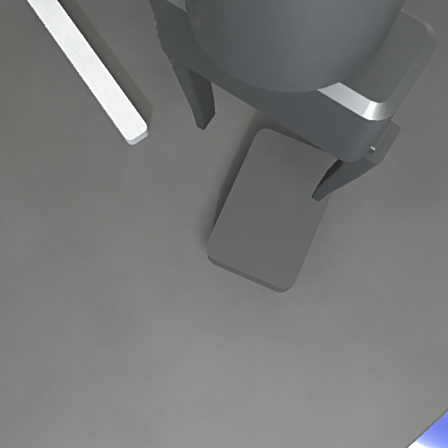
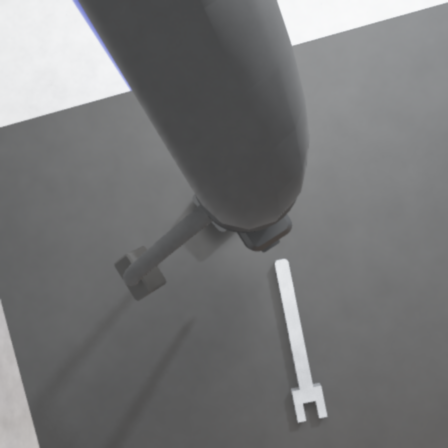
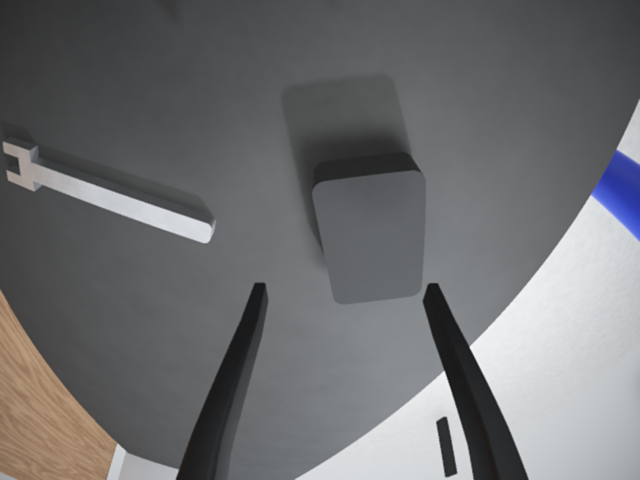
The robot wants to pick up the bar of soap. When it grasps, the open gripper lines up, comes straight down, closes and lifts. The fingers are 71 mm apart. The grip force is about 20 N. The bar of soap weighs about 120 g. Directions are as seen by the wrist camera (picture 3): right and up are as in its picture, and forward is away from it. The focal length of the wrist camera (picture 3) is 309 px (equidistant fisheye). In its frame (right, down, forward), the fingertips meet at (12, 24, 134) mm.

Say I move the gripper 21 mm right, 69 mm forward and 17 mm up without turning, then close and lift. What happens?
It's held firmly, and lifts cleanly.
